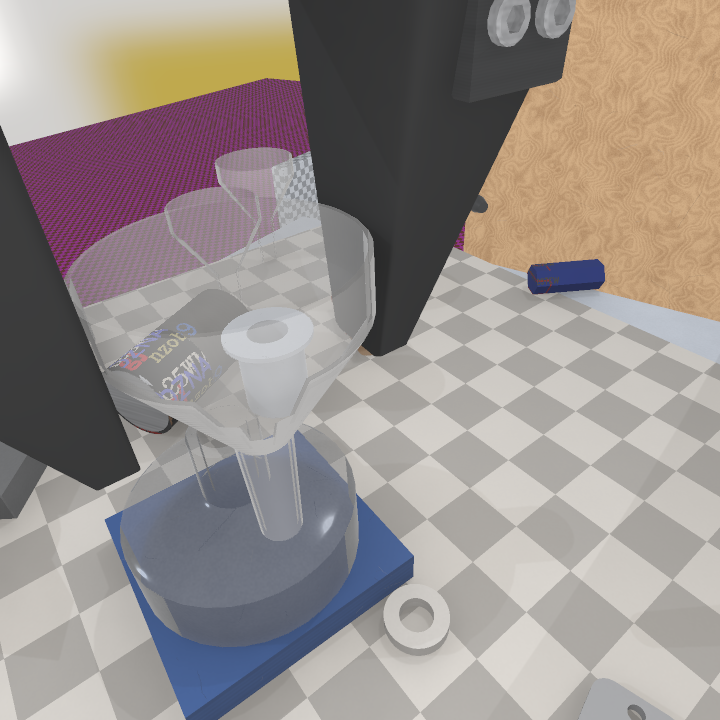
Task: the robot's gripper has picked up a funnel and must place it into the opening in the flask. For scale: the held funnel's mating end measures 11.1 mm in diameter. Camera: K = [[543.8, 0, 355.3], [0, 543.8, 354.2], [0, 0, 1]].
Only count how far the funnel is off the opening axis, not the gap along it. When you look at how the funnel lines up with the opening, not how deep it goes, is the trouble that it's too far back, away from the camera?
No
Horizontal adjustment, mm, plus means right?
-7.8 mm
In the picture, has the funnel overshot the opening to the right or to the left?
It has overshot to the right.
